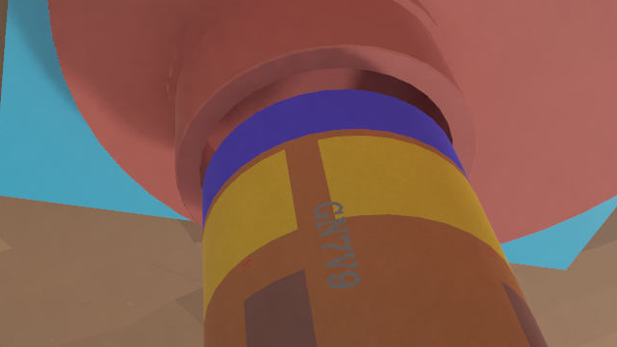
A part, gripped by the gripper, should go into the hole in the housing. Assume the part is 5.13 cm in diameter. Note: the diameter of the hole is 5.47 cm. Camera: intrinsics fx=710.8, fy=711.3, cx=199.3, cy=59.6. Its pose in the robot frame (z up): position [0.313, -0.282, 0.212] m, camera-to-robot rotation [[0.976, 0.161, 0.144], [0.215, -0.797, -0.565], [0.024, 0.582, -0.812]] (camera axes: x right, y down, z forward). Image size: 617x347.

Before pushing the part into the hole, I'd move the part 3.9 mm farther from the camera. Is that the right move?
Not yet. Tilt the part's back end 3 degrees farther from the camera, pivoting on its leading end. Then make that move, and guide it straight in.
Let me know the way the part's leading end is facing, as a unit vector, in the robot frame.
[0.03, -0.04, -1.00]
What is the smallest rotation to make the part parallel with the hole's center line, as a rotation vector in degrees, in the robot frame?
[3, 2, 0]
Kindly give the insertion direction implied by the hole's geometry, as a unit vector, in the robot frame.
[0.00, 0.00, -1.00]
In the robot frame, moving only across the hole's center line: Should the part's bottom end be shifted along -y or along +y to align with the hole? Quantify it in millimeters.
3.3 mm -y
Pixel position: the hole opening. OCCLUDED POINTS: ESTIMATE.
(325, 169)
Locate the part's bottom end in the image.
(327, 186)
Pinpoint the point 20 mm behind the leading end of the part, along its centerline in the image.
(345, 263)
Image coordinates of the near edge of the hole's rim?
(302, 72)
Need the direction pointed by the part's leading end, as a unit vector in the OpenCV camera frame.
[-0.01, -0.54, 0.84]
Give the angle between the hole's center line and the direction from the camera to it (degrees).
46
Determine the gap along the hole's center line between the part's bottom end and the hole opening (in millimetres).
8.6
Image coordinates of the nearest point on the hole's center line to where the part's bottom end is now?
(332, 199)
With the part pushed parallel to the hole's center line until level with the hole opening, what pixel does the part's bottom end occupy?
(320, 157)
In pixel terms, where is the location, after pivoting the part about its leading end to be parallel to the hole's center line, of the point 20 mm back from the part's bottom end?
(346, 266)
